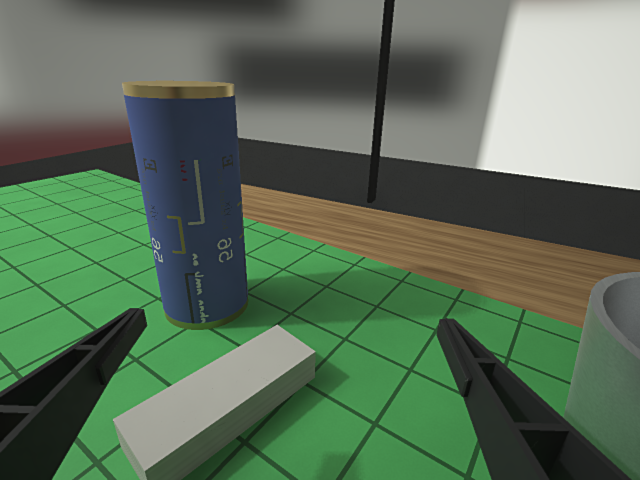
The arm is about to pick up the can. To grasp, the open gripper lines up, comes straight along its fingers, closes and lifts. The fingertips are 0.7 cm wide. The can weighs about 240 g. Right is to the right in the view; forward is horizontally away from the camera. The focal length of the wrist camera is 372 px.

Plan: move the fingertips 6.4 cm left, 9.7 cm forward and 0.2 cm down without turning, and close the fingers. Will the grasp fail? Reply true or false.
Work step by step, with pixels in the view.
Open fingertips: (106, 212) and (276, 218)
Their height above the table: 6.5 cm
Way in: clear.
The fingers overlap it by 2.1 cm from their tips.
Width at the pads: 5.0 cm
Once gripped, the pads press on it about 15° from head-on.
Weight: about 240 g
Center of mass: (195, 208)
The pads can hold that.
Answer: false

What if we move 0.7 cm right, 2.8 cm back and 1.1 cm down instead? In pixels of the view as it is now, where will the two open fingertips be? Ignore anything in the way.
(135, 412) and (483, 424)

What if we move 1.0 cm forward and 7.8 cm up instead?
(112, 54) and (474, 66)

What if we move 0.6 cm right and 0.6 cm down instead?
(167, 330) and (452, 339)

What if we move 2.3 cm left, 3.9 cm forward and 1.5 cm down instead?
(136, 289) and (355, 296)

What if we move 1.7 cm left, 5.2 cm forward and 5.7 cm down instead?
(174, 343) and (359, 349)

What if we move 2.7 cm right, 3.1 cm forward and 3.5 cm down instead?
(248, 339) and (465, 346)

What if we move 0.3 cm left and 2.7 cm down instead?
(150, 375) and (417, 384)
